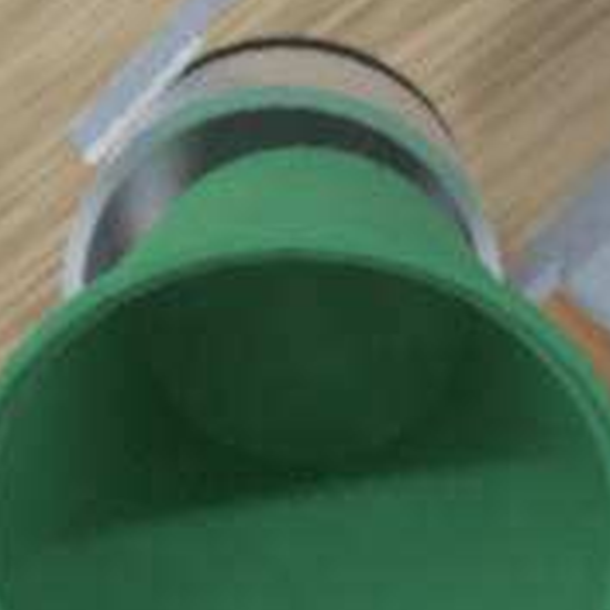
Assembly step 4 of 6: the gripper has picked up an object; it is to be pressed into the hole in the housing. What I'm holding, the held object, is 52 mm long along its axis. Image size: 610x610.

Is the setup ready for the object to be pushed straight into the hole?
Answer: Yes. It's lined up and straight, so slide it straight in.
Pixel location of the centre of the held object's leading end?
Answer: (303, 316)
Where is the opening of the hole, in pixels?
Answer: (281, 306)
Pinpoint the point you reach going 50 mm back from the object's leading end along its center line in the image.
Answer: (297, 556)
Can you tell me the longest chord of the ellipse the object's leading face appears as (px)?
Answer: 342 px
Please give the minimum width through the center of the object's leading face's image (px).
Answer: 316 px
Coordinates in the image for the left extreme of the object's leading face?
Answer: (132, 308)
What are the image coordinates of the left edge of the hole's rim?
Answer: (82, 296)
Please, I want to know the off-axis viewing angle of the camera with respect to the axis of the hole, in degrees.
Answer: 22 degrees
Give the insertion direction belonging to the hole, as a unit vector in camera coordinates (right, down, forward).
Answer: [0.02, -0.43, 0.90]
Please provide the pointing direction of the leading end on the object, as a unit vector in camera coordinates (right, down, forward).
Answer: [0.02, -0.43, 0.90]
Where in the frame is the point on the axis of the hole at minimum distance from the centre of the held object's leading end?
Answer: (281, 314)
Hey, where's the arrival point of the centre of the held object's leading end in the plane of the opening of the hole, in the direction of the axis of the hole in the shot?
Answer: (303, 307)
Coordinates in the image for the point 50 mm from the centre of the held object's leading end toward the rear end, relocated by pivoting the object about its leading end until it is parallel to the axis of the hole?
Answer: (297, 555)
